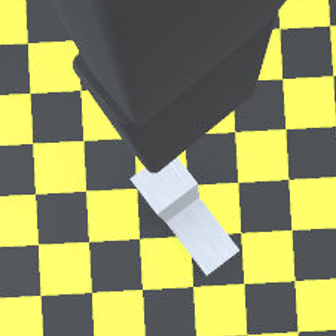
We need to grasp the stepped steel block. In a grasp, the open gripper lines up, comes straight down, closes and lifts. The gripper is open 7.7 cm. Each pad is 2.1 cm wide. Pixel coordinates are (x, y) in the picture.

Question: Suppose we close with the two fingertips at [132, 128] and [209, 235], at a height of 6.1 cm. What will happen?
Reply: It's held firmly, and lifts cleanly.
